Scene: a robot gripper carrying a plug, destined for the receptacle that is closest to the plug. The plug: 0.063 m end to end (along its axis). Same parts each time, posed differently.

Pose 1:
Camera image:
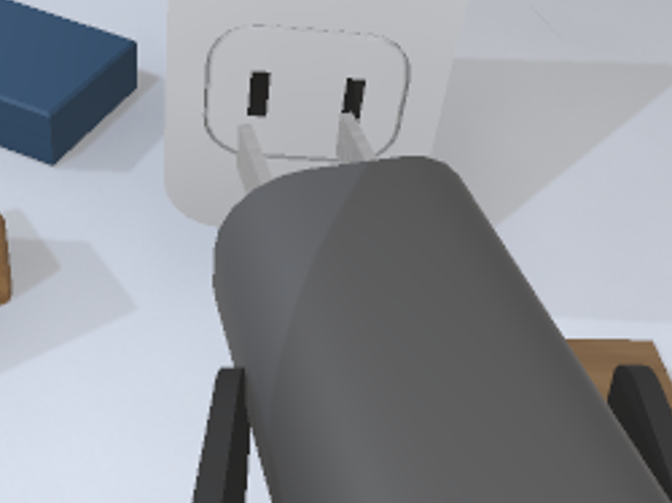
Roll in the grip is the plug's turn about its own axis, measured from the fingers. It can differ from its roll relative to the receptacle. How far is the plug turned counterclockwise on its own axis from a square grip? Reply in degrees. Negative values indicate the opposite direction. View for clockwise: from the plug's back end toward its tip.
-7
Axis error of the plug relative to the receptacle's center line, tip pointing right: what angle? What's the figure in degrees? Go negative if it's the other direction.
-15
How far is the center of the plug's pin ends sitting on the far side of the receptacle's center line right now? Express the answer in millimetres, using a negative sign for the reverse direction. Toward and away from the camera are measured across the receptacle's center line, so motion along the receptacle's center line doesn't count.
-2.3
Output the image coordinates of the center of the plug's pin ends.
(293, 137)
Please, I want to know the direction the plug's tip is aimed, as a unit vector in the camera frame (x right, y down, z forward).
[-0.33, -0.56, 0.76]

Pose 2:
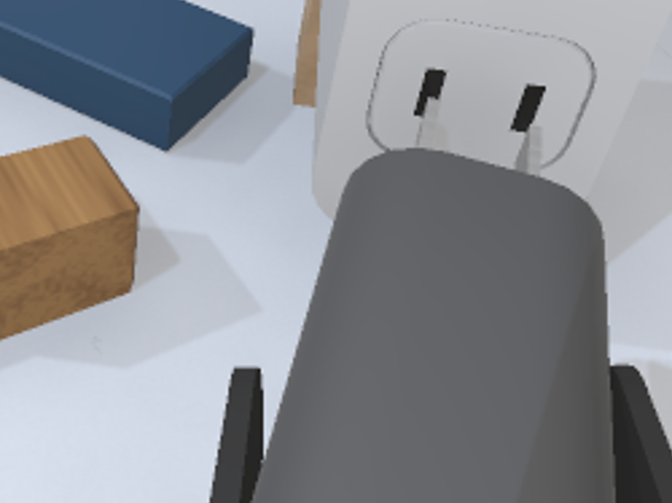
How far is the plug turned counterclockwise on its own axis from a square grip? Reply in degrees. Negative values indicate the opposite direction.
-11
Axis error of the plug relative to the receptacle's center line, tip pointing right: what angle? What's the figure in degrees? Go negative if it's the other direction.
11
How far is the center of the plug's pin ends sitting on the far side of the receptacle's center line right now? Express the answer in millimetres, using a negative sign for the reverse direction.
1.8
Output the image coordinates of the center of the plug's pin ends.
(478, 129)
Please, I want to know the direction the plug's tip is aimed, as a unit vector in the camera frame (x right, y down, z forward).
[0.19, -0.58, 0.79]

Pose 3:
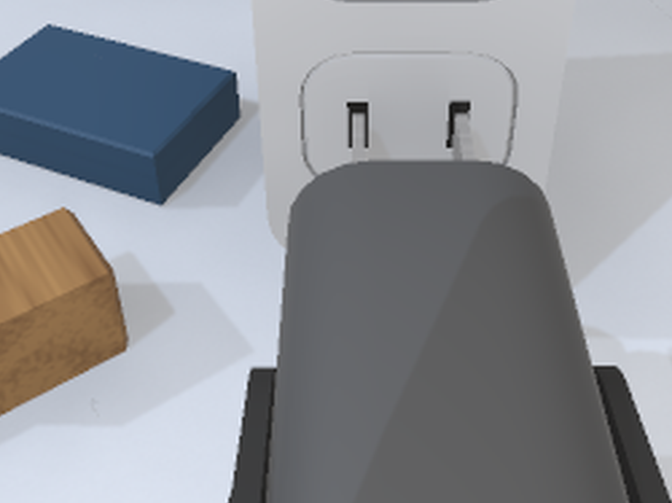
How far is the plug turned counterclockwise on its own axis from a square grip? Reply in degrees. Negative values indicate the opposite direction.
0
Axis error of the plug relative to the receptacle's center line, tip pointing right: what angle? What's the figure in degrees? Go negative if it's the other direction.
0
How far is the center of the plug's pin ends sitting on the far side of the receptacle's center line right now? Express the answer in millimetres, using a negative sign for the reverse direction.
0.0
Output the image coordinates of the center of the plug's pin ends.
(408, 132)
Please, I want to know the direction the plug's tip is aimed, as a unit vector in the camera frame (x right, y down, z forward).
[-0.01, -0.57, 0.82]

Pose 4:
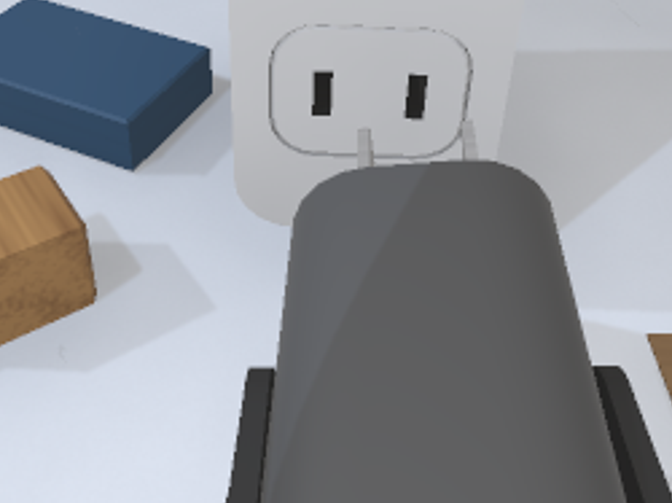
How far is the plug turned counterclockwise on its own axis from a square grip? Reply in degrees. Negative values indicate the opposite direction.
6
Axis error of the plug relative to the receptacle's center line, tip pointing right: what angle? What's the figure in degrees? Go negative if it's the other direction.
1
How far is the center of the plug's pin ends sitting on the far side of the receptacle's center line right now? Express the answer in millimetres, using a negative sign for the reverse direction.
0.5
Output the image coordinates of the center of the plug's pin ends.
(416, 143)
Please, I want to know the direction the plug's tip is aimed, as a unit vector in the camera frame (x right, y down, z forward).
[0.02, -0.53, 0.85]

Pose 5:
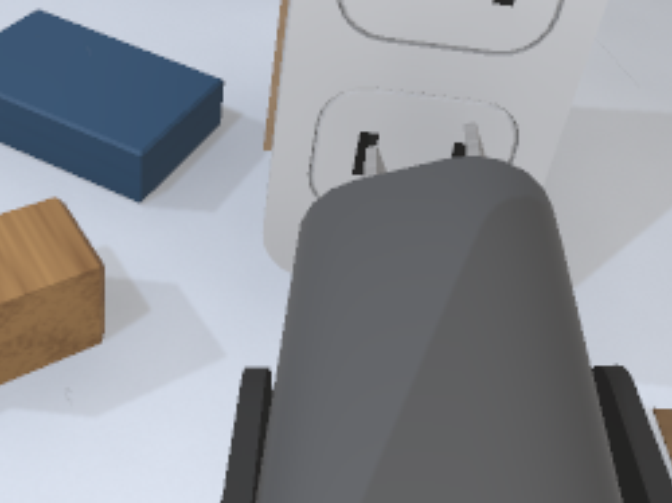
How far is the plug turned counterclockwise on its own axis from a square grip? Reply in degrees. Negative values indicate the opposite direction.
18
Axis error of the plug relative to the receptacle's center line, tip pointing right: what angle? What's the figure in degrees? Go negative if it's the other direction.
3
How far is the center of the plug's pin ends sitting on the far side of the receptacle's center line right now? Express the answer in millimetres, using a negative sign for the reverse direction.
-4.6
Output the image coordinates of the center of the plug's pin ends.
(426, 153)
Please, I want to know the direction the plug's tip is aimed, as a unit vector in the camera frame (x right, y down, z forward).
[0.05, -0.49, 0.87]

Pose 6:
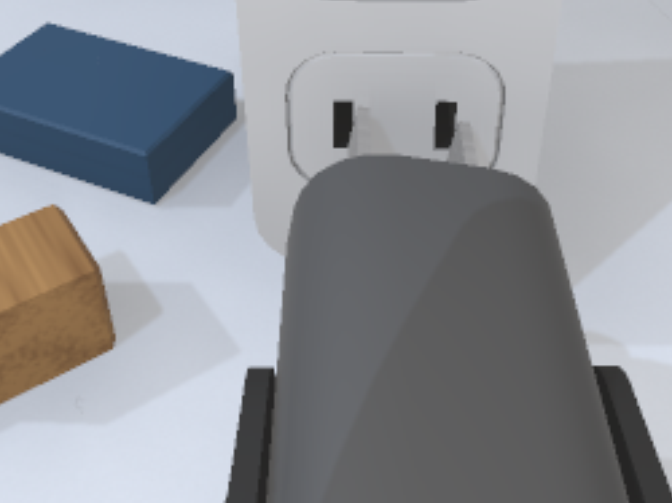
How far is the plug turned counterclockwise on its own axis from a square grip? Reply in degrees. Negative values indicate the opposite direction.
-11
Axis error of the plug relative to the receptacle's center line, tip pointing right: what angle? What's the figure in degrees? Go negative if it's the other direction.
-1
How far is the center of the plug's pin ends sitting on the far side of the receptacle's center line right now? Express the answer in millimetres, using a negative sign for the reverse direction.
0.7
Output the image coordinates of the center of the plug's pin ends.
(408, 132)
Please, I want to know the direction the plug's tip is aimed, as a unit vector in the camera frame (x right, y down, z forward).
[-0.01, -0.57, 0.82]

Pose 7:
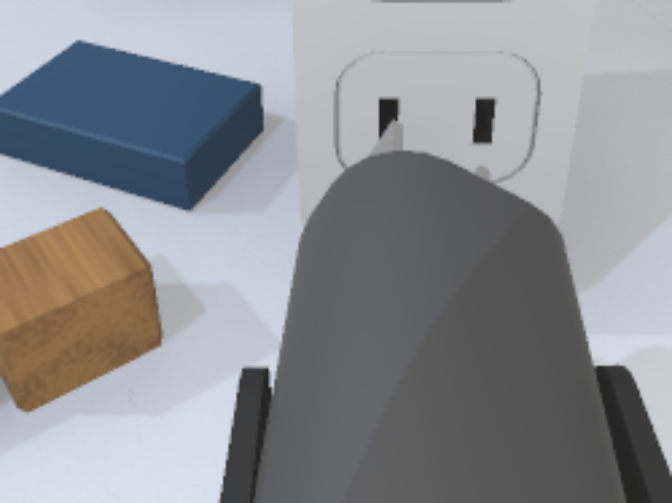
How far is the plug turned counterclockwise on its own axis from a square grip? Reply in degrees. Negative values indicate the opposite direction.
-29
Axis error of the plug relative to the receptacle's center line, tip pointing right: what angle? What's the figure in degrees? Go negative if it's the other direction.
3
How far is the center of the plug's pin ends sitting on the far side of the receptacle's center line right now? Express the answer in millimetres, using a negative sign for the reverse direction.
1.2
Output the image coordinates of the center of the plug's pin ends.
(428, 161)
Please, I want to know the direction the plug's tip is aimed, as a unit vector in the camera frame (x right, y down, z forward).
[0.05, -0.47, 0.88]

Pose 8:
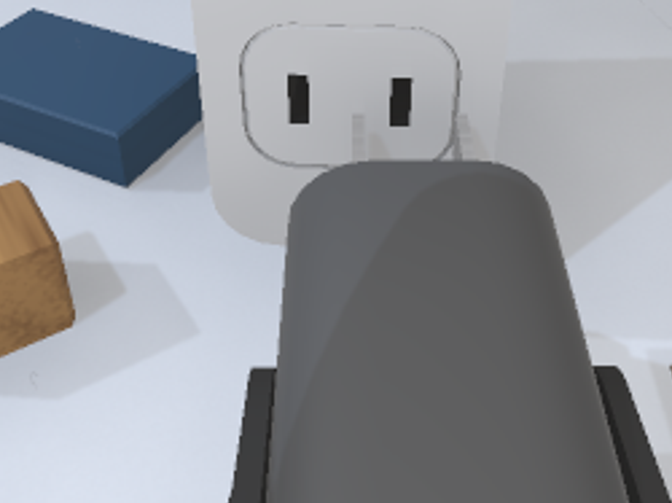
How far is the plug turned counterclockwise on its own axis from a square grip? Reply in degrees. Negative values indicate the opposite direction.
0
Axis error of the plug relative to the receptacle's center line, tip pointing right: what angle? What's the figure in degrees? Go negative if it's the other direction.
-3
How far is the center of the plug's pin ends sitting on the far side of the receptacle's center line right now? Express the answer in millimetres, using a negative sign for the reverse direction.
3.5
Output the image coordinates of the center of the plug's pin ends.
(408, 132)
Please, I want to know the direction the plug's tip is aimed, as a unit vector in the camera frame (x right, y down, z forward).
[-0.01, -0.57, 0.82]
